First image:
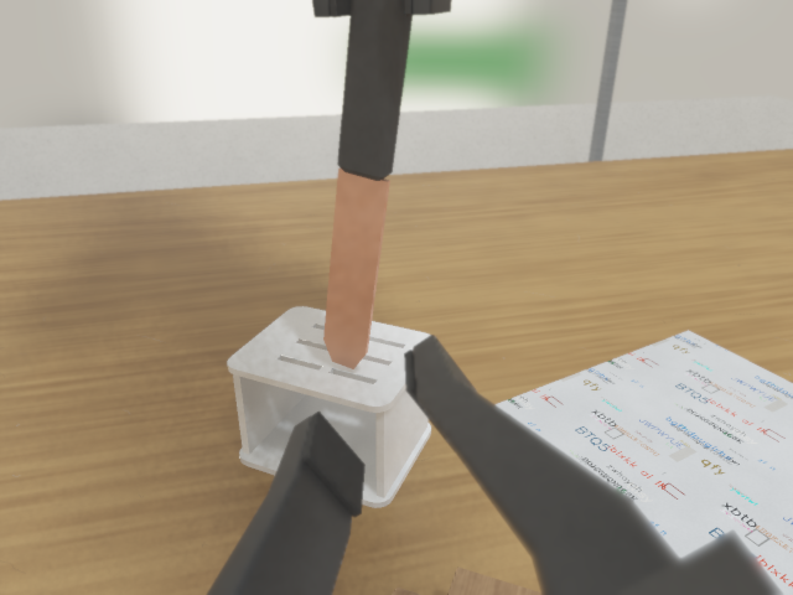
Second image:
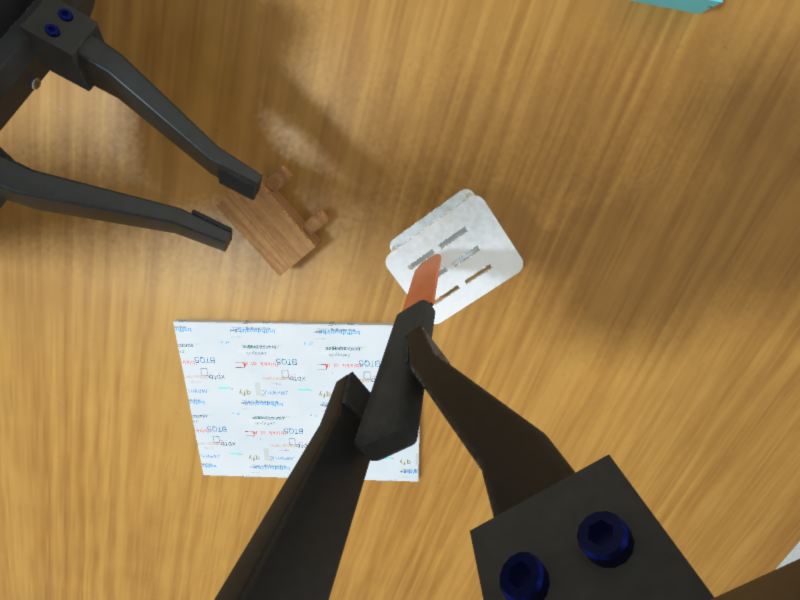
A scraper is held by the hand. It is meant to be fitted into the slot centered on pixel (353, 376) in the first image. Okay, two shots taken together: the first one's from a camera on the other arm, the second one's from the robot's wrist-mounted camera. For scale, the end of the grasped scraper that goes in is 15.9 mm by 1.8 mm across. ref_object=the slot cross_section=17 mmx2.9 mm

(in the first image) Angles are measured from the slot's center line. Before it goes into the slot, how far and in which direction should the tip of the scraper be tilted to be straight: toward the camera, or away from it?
3° toward the camera
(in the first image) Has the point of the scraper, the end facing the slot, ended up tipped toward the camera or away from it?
Away from it
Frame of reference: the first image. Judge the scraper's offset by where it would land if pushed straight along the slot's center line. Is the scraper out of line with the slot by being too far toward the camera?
No
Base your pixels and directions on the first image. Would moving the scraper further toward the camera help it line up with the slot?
Yes
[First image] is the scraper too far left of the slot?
yes
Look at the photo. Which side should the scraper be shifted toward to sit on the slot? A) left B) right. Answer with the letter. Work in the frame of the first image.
B
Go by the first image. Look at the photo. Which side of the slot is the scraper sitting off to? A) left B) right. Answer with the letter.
A
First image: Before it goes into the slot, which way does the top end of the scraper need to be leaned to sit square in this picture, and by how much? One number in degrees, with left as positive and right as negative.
7°
